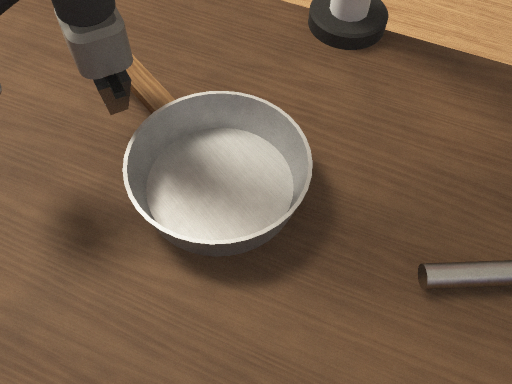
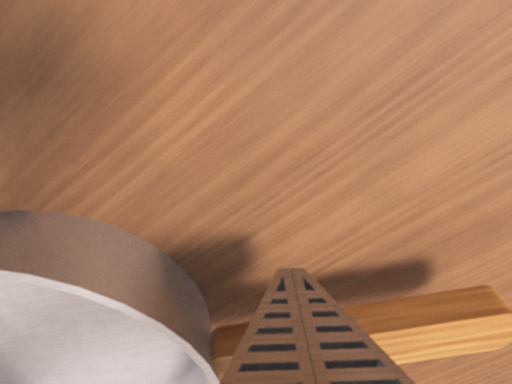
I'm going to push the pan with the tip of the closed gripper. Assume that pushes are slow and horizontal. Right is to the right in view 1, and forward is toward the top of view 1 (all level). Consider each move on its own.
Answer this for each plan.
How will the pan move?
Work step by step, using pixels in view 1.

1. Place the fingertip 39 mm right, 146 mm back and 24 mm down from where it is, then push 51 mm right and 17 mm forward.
Center of mass: [214, 172]
Path: [145, 263] to [208, 245]
Looking along the push, its line passes 64 mm right of the center of mass.
Pushing on the right turns it counterclockwise.
Answer: It slides, and turns counterclockwise by about 20° (seen from above).

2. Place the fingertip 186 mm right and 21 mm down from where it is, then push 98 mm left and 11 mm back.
Center of mass: [214, 172]
Path: [312, 126] to [212, 133]
Looking along the push, its line passes 50 mm right of the center of mass.
Pushing on the right turns it counterclockwise.
Answer: It slides, and turns counterclockwise by about 25° (seen from above).

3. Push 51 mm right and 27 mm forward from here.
Center of mass: [214, 172]
Path: [118, 108] to [175, 89]
Looking along the push, its line passes 96 mm left of the center of mass.
Pushing on the left turns it clockwise.
Answer: It slides, and turns clockwise by about 20° (seen from above).
